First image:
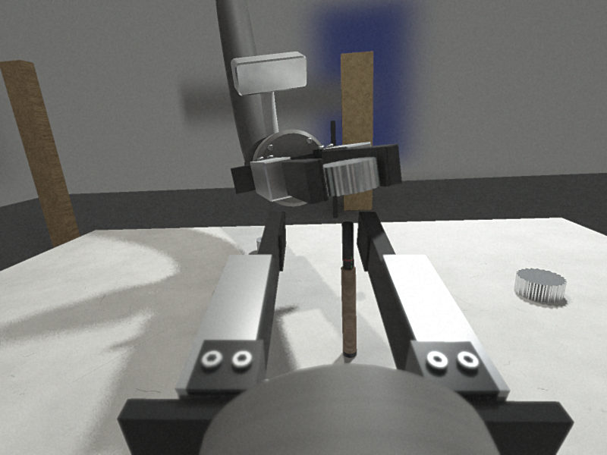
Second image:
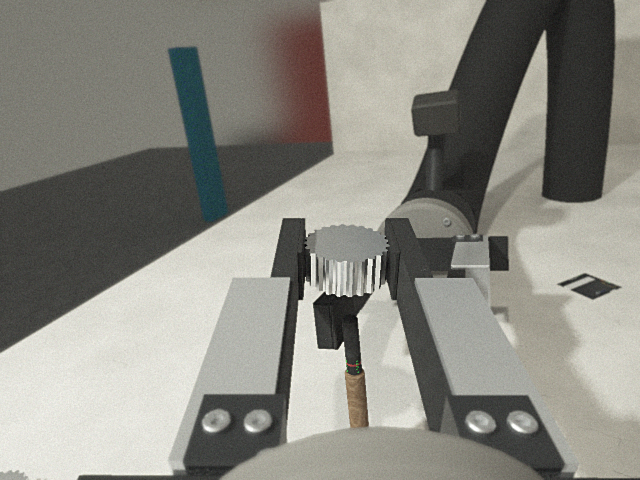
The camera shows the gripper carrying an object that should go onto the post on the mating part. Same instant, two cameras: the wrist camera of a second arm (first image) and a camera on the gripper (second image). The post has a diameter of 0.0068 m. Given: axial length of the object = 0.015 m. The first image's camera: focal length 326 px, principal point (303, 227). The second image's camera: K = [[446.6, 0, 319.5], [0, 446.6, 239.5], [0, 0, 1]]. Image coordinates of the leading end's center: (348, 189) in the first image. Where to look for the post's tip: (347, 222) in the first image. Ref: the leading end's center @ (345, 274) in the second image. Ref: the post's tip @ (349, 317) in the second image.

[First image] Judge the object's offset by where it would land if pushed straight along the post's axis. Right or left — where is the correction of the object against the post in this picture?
Left
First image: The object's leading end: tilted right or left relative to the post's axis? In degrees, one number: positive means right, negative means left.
7
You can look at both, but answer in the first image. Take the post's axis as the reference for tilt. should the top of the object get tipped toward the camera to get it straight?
yes
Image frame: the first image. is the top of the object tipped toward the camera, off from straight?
no
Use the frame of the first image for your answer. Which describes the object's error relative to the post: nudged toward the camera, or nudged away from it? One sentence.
It's nudged toward the camera.
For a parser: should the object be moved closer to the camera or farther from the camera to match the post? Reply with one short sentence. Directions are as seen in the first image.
It should be moved farther from the camera.
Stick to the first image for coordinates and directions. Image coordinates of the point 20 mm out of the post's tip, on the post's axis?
(347, 187)
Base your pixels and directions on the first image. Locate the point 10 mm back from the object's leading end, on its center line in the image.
(345, 171)
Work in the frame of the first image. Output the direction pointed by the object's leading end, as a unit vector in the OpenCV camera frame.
[0.17, 0.95, 0.24]
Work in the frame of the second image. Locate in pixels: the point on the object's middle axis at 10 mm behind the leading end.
(346, 252)
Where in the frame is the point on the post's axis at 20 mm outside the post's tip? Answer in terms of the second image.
(345, 274)
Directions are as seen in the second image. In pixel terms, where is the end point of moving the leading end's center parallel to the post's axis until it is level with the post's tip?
(349, 315)
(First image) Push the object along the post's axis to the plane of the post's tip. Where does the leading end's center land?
(348, 223)
